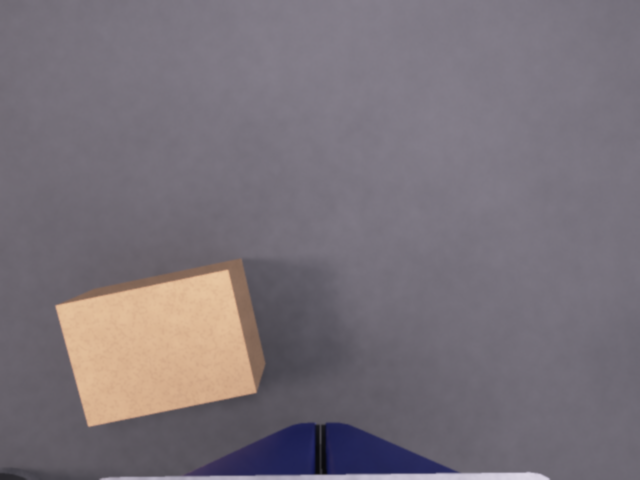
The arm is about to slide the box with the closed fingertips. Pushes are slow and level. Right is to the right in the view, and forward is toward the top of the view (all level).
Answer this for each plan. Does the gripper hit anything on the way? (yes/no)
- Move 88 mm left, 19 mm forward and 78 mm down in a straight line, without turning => yes
